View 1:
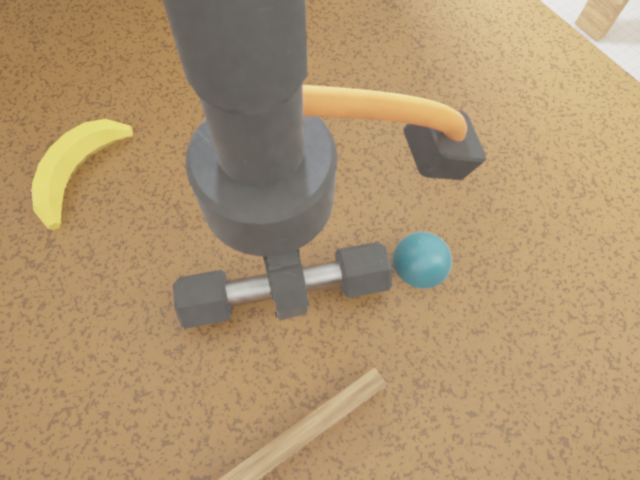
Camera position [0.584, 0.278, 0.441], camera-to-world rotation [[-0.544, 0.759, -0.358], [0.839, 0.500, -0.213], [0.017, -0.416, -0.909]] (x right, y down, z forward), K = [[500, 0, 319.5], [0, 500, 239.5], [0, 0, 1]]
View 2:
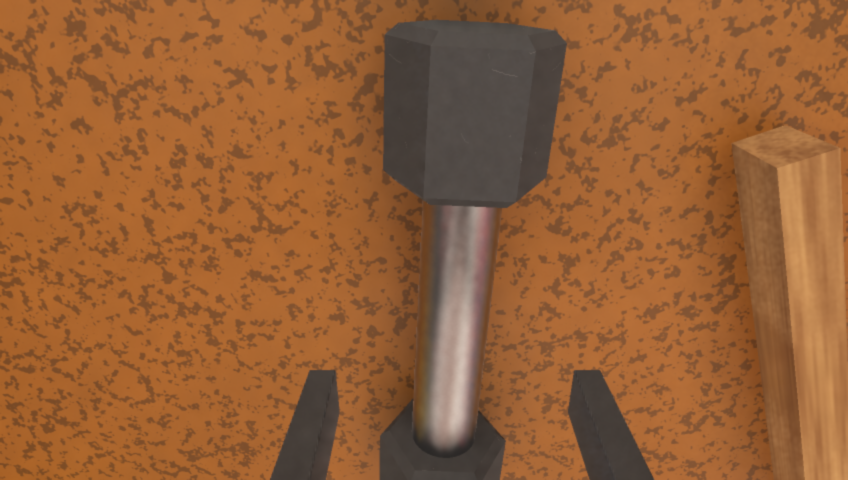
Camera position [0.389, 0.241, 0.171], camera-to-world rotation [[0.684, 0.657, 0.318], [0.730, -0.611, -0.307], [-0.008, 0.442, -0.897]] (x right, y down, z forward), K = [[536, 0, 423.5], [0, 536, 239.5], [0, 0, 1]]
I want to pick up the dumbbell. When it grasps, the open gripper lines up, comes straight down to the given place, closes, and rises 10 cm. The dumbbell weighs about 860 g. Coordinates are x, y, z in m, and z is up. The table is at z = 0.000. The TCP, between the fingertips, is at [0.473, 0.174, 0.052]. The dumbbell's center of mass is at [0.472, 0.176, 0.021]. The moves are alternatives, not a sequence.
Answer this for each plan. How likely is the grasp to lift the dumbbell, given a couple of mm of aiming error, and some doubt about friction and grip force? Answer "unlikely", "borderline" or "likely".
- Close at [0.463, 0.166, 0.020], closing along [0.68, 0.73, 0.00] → borderline
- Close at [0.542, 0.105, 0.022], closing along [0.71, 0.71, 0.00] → unlikely
